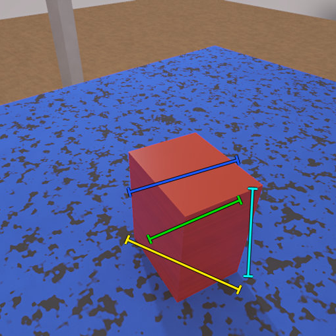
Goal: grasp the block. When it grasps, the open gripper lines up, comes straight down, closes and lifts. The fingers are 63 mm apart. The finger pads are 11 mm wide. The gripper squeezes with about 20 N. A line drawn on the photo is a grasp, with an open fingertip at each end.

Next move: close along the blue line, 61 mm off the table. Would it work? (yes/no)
yes
